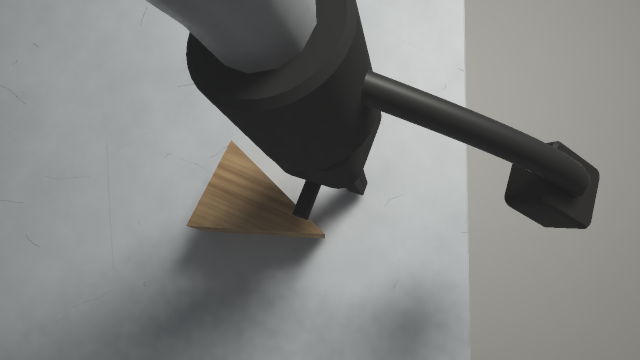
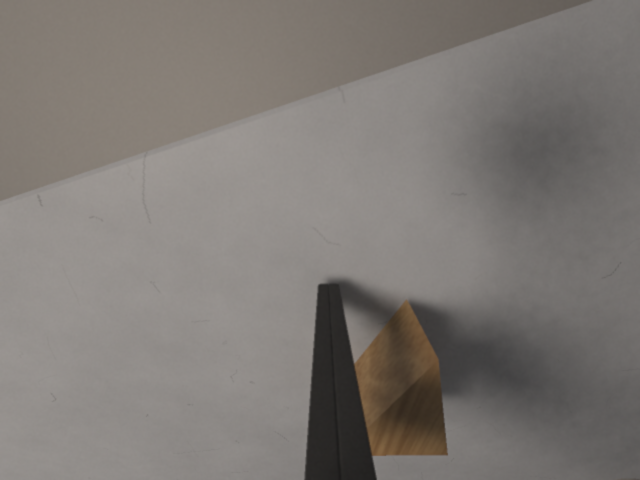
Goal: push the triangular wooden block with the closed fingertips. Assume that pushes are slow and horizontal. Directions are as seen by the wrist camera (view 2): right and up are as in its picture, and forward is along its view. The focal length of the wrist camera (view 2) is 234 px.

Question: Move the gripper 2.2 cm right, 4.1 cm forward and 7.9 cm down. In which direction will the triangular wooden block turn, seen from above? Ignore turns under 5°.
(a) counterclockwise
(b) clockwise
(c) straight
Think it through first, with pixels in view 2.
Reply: The push goes from (327, 289) to (355, 384).
In view 2, it goes mostly down.
The center of mass is at (394, 393). Projected to the push's height, it's at (387, 370).
The push's line passes left of the center of mass.
Pushing down, left of the center of mass, turns it counterclockwise.
Answer: a

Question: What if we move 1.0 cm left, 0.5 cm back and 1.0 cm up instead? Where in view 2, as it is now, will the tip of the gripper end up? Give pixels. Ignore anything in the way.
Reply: (309, 273)

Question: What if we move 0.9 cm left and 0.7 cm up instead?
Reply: (312, 275)
